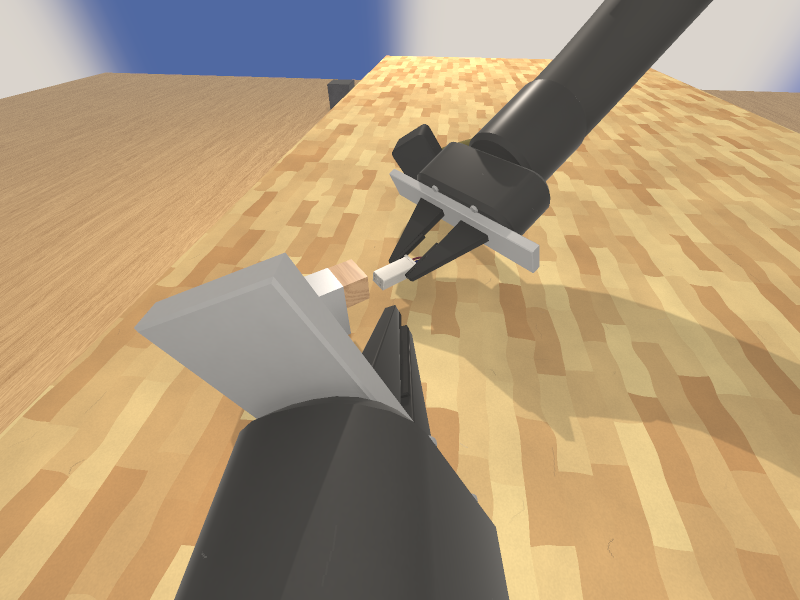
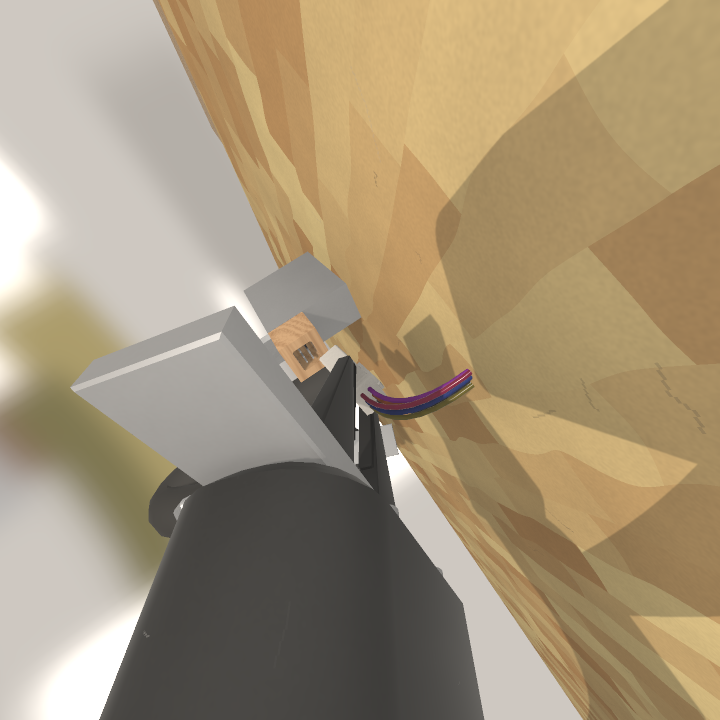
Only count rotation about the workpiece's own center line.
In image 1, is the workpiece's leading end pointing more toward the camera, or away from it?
toward

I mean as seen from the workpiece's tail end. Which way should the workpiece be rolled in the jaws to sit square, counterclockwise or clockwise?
clockwise

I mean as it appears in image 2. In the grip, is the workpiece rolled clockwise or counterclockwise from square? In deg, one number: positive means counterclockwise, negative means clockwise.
+7

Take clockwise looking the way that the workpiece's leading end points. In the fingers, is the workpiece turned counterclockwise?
yes
